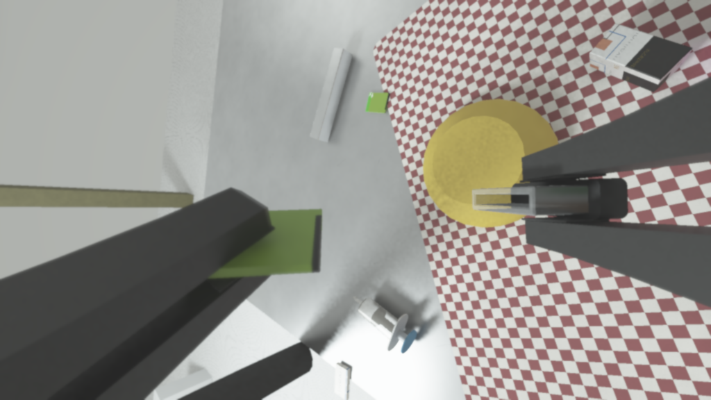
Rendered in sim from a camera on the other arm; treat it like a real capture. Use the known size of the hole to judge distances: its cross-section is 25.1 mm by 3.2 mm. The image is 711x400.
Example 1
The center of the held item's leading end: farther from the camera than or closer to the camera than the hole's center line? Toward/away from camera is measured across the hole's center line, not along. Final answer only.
Closer
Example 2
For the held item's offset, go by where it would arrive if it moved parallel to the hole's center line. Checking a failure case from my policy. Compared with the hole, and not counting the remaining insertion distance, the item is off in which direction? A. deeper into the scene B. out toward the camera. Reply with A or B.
B
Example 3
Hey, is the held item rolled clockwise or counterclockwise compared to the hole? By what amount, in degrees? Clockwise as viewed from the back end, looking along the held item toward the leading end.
Clockwise, 24°
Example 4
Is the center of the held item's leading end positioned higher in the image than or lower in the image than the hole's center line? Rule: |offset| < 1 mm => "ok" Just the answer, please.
Lower
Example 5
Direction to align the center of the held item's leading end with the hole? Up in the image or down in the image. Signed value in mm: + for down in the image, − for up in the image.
-7
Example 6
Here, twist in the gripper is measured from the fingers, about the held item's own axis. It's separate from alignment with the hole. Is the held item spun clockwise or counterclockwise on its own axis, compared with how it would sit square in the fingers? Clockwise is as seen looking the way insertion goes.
Counterclockwise
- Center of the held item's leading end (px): [321, 235]
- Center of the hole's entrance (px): [497, 200]
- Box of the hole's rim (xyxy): [474, 194, 528, 207]
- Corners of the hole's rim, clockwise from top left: [474, 194], [527, 194], [528, 207], [474, 204]
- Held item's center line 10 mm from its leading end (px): [277, 237]
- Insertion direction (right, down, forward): [1.00, -0.03, 0.09]
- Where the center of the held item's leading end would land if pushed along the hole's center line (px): [520, 227]
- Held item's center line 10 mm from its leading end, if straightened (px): [277, 237]
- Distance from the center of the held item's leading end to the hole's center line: 12 mm
